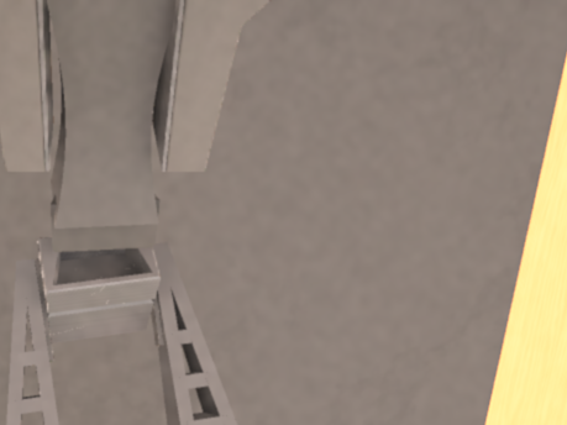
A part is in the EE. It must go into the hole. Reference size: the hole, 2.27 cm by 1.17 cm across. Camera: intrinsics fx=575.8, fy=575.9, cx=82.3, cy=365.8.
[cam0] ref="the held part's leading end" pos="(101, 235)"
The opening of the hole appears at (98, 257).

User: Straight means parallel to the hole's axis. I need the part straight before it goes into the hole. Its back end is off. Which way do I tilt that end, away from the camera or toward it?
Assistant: Toward the camera.
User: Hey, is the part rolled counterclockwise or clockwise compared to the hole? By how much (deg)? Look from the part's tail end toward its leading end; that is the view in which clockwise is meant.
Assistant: 5° clockwise
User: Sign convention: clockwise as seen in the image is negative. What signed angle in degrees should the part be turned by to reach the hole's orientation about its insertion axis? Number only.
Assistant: 5
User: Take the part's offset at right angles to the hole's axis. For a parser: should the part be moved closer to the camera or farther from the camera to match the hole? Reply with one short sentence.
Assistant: It should be moved closer to the camera.
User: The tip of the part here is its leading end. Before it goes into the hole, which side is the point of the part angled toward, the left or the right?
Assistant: It's angled toward the right.
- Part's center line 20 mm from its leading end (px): (103, 148)
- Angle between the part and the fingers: 0°
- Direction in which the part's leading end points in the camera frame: [0.00, 0.69, 0.72]
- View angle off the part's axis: 56°
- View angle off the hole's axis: 34°
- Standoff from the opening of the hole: 3.8 mm
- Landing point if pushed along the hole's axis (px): (100, 245)
